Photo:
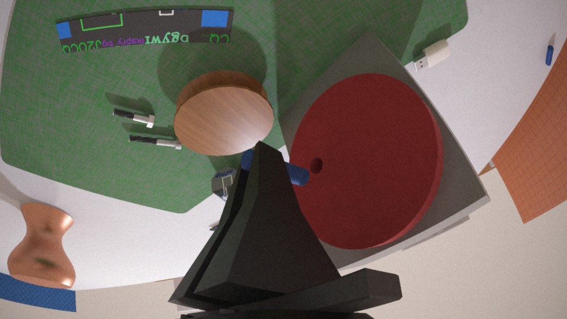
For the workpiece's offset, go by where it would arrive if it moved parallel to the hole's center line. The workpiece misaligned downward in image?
Yes
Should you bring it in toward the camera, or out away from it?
Out away from it
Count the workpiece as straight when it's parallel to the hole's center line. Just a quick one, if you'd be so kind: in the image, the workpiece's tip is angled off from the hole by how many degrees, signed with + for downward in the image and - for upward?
+4.6°
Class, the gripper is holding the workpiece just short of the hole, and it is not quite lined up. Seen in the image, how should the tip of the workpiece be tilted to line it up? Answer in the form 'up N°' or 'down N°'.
up 4.6°
